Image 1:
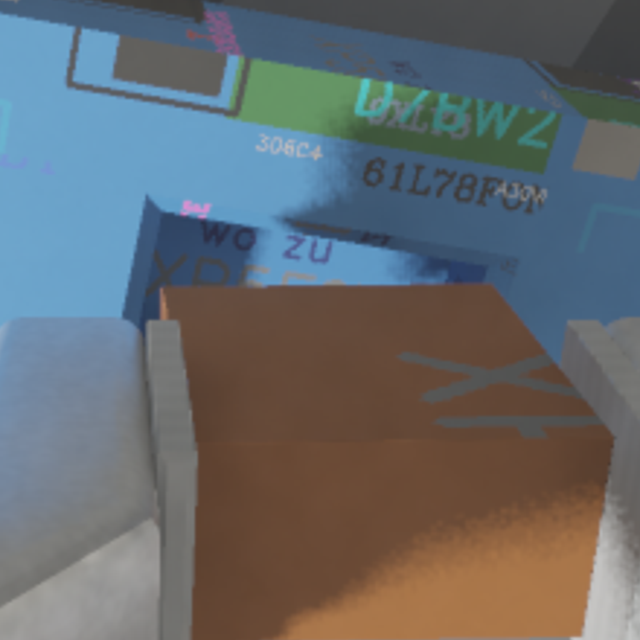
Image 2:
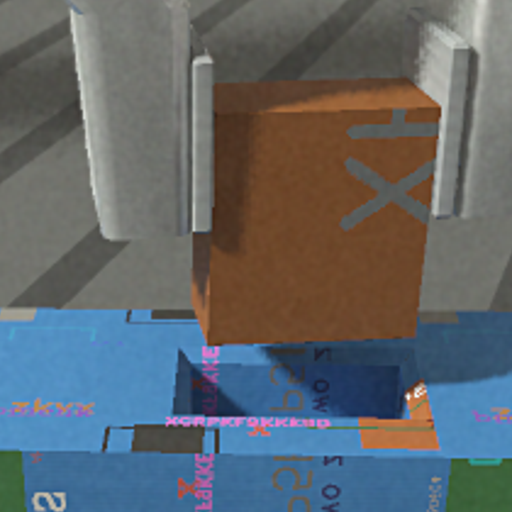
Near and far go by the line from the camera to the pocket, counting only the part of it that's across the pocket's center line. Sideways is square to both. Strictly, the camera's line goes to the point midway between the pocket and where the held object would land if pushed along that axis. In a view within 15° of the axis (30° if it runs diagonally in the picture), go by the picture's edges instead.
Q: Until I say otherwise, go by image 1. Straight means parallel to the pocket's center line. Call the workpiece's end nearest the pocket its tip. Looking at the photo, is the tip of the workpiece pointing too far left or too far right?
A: It's pointing too far left.

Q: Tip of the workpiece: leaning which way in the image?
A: Left

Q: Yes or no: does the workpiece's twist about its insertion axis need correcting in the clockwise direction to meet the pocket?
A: Yes

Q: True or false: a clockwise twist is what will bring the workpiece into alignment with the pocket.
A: True

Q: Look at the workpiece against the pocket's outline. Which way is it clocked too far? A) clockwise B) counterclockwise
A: B
